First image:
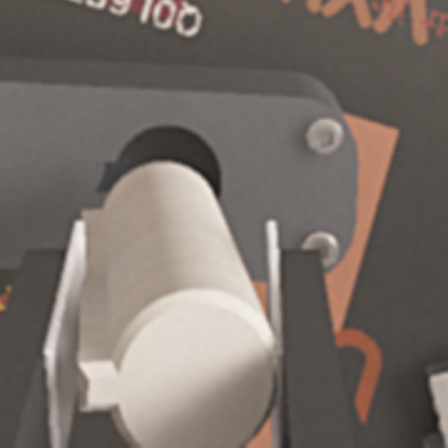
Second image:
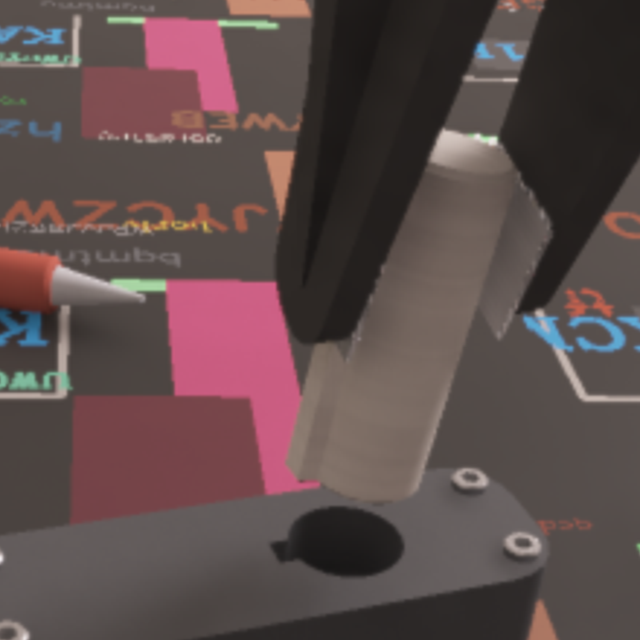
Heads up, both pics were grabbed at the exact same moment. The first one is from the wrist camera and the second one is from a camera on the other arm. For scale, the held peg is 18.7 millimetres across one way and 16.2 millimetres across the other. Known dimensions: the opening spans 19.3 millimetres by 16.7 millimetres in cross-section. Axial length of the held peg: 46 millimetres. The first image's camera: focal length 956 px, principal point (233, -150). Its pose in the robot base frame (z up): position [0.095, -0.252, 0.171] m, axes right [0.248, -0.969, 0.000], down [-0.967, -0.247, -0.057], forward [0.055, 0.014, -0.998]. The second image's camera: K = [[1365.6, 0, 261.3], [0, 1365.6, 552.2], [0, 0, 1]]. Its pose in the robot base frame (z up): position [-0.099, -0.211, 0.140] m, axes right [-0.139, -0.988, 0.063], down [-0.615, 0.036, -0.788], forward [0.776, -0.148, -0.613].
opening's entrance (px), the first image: (167, 180)
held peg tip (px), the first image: (159, 219)
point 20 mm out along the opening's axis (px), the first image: (156, 224)
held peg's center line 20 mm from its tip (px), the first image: (172, 275)
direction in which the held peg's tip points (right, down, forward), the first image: [-0.15, 0.05, 0.99]
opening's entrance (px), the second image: (345, 540)
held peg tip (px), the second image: (359, 474)
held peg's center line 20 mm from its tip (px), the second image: (397, 343)
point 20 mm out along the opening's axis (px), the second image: (360, 422)
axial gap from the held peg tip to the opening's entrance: 12.7 mm
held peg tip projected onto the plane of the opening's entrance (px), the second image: (350, 548)
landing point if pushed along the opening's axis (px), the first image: (166, 192)

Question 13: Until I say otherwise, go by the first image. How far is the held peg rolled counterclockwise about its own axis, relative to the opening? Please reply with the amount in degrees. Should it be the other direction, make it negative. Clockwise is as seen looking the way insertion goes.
3

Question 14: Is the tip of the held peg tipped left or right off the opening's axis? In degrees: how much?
8° left

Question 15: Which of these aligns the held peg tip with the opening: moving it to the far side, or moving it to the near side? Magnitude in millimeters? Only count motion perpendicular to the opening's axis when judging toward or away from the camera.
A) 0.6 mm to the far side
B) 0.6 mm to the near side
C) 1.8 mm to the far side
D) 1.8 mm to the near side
D

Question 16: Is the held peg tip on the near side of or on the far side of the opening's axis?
far side

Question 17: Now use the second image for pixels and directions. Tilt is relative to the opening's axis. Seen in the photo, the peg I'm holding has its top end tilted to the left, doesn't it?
No

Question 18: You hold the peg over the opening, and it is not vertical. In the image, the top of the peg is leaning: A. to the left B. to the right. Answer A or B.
B
